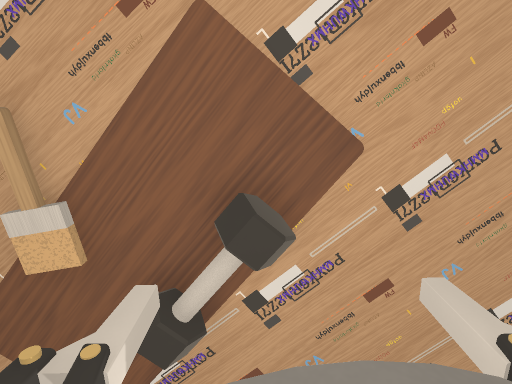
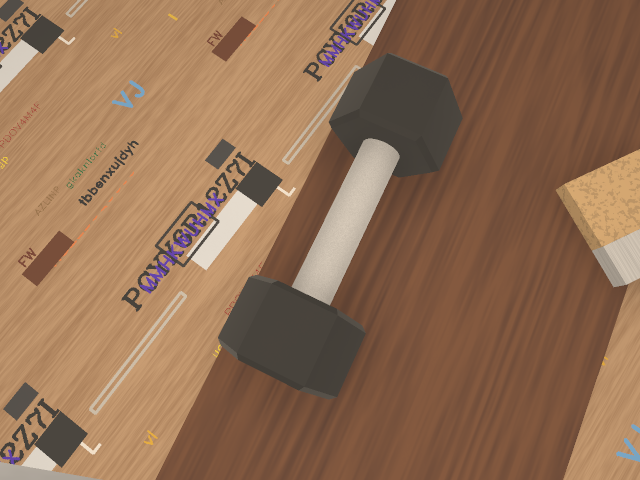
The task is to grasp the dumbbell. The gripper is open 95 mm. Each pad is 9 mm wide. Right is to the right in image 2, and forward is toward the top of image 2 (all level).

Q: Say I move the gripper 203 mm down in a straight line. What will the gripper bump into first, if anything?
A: Nothing
